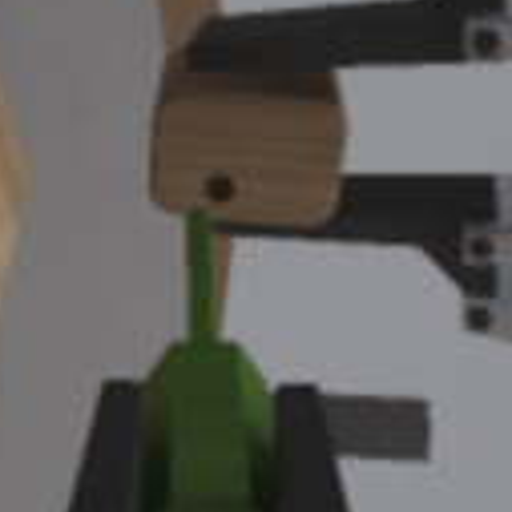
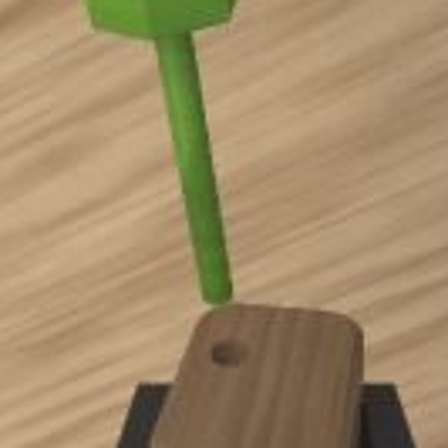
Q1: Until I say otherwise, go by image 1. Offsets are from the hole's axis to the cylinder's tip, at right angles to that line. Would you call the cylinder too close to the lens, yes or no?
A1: No
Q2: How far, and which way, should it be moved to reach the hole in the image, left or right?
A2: 3.2 mm right
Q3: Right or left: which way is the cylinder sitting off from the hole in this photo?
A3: left
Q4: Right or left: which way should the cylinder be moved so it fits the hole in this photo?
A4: right
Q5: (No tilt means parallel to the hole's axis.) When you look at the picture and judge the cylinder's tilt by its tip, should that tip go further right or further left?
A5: The tip should go further right.
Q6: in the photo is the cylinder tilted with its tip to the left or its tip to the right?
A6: left
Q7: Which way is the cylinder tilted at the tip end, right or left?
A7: Left
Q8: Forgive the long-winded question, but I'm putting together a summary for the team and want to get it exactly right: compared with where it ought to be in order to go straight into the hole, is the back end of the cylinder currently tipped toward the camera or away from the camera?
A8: Away
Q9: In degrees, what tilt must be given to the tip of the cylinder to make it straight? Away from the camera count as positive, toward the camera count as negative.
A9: +3°
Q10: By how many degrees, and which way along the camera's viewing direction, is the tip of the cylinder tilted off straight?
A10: 3° toward the camera
